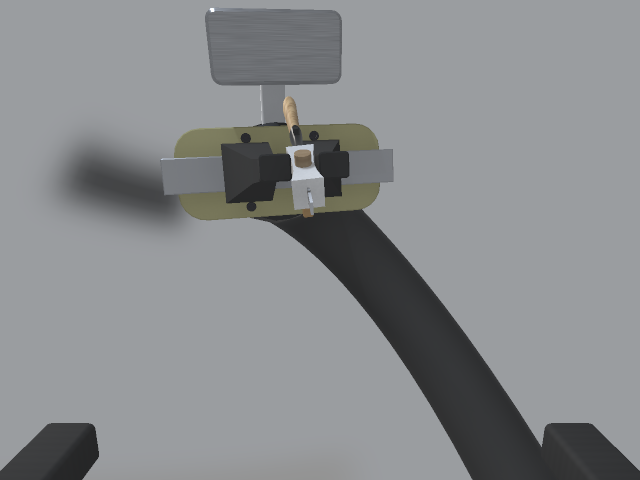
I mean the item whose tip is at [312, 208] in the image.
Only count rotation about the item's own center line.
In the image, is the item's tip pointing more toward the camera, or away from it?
Toward
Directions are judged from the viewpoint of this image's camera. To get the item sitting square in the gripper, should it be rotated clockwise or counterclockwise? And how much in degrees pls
Clockwise, 5 degrees
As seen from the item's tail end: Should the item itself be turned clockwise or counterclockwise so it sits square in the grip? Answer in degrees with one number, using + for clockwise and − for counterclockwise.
-5
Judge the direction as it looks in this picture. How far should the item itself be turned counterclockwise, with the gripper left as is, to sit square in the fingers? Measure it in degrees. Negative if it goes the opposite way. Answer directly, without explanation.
-5
